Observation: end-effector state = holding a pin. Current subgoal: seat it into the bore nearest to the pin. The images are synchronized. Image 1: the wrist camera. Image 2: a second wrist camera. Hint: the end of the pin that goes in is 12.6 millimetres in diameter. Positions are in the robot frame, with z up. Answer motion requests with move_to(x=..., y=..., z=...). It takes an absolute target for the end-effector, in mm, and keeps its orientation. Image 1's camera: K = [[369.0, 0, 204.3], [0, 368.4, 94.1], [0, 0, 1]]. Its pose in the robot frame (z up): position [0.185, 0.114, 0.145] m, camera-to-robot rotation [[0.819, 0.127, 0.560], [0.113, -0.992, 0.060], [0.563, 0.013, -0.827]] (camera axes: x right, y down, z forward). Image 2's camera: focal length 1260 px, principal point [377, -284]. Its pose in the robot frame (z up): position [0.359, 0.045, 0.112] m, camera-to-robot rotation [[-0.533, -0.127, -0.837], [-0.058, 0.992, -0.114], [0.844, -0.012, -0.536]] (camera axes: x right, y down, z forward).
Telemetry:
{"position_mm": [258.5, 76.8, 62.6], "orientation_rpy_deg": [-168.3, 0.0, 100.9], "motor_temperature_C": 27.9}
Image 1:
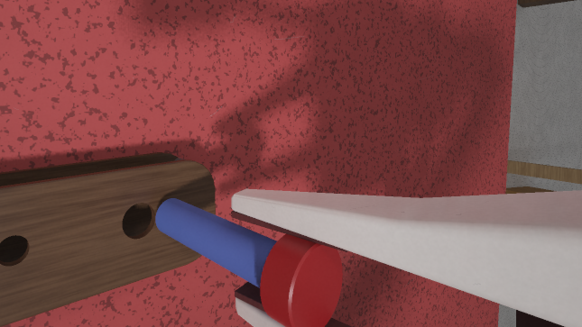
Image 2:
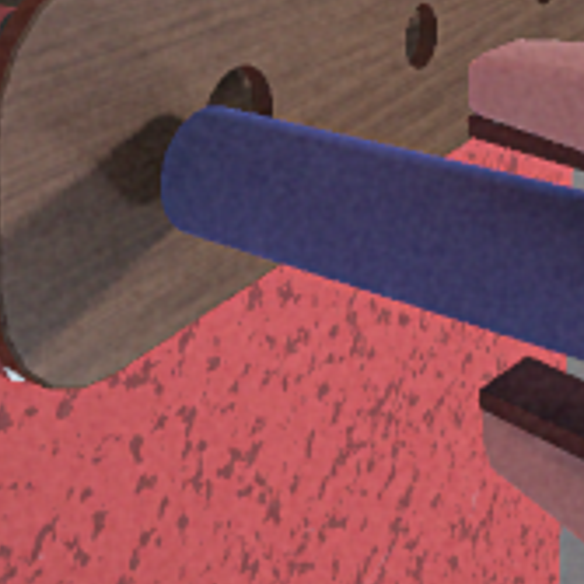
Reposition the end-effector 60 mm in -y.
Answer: move_to(x=258.5, y=16.8, z=62.6)

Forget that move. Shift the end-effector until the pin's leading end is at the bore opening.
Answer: move_to(x=248.4, y=74.4, z=58.5)
